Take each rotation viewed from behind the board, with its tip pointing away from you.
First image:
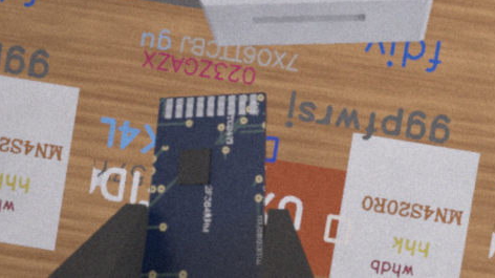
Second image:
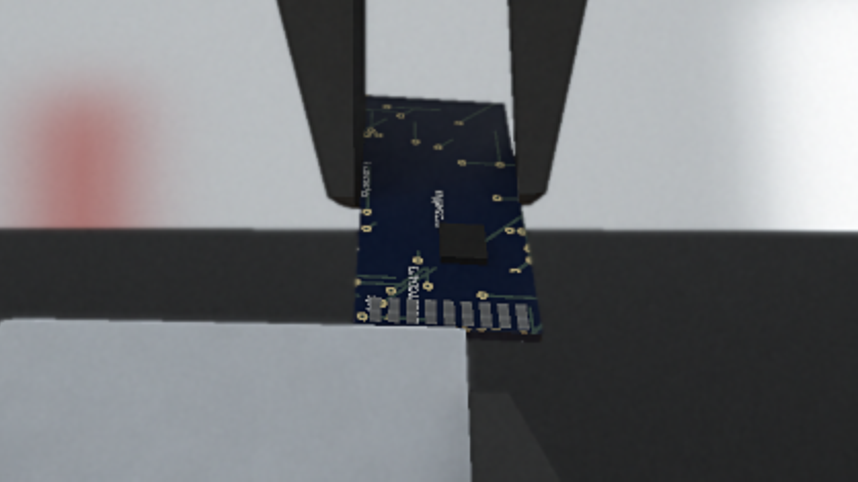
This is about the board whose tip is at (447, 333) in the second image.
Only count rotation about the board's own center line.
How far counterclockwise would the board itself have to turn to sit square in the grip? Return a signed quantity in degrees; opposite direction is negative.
-8
